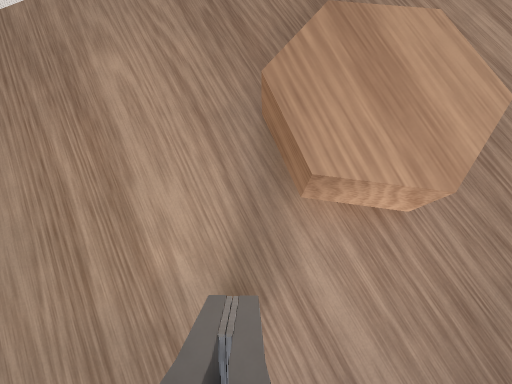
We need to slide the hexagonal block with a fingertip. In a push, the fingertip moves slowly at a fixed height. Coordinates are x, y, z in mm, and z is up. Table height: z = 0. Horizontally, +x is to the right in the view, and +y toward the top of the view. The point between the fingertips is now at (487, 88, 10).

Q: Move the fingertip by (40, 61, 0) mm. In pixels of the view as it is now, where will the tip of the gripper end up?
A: (339, 149)

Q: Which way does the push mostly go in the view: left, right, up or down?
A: up

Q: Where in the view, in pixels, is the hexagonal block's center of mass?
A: (368, 106)

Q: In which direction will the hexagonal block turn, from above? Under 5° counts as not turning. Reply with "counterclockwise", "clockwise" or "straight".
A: straight
